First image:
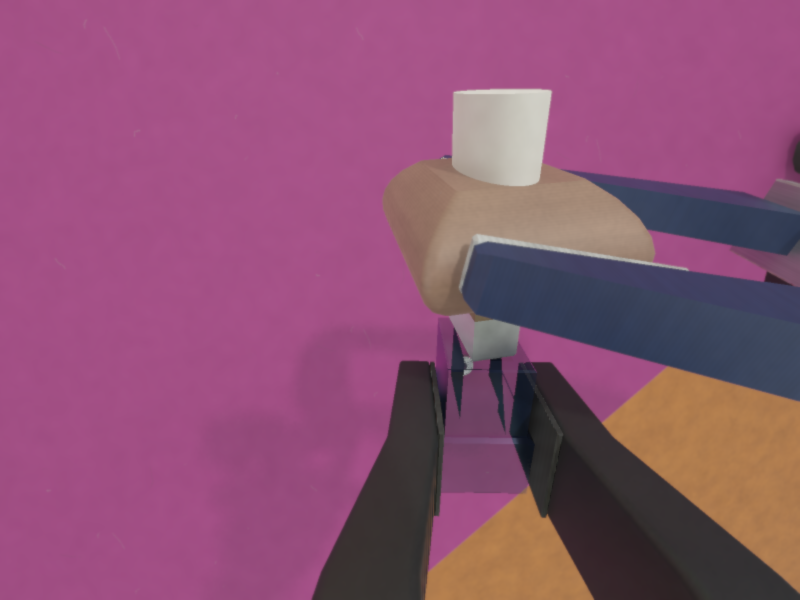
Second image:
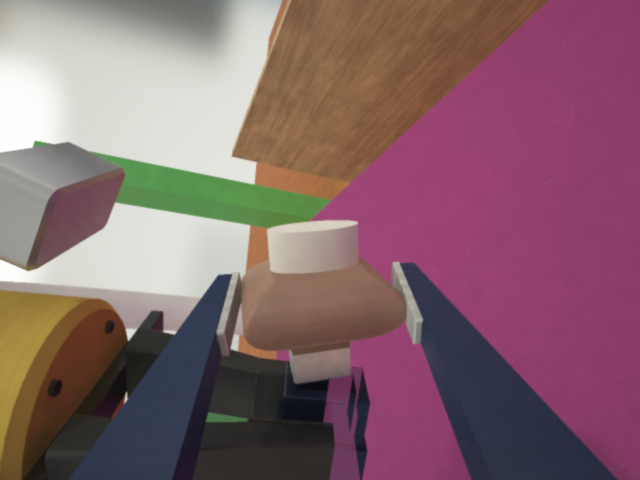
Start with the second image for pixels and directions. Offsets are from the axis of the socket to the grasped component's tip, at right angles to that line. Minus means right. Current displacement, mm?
2.5 mm

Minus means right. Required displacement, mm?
-2.5 mm

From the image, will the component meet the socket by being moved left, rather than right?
No

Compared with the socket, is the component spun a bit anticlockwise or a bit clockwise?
anticlockwise

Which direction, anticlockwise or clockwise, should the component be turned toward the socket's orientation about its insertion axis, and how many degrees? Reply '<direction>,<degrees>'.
clockwise,10

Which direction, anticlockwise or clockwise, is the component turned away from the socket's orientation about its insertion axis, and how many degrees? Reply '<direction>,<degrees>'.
anticlockwise,10

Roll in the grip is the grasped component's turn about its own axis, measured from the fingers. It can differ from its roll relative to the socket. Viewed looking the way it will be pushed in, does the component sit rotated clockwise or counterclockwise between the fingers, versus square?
counterclockwise

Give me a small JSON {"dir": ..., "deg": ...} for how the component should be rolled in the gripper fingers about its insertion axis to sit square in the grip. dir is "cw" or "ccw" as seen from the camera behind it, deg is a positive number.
{"dir": "cw", "deg": 10}

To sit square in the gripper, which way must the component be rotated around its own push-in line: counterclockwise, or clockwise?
It must be rotated clockwise, by 10 degrees.

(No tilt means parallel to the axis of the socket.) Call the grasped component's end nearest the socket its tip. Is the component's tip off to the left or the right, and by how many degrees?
The right, 9°

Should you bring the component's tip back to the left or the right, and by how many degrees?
The left, 9°

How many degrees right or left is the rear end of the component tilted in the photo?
9° left.

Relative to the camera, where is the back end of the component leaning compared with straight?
Away from the camera

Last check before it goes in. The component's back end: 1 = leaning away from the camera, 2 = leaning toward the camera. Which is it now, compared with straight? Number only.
1

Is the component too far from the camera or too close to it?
Too far from the camera, by 0.8 mm.

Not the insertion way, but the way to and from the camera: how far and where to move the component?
0.8 mm closer to the camera

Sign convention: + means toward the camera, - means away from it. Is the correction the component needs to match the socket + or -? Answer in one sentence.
The correction is +.
